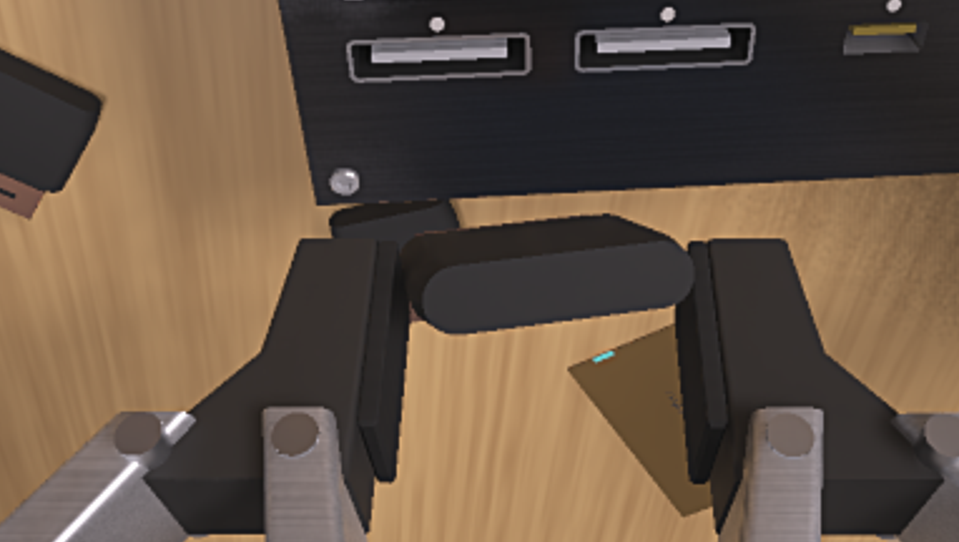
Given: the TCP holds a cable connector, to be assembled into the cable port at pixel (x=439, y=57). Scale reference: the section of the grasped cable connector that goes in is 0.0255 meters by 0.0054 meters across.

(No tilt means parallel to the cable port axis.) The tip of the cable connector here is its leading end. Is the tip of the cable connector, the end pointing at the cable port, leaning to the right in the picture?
No
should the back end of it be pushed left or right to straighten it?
left
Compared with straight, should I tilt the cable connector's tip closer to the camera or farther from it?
Closer to the camera.
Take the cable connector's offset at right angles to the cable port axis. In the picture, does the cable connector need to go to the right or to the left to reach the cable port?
It needs to go to the left.
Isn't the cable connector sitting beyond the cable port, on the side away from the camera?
Yes
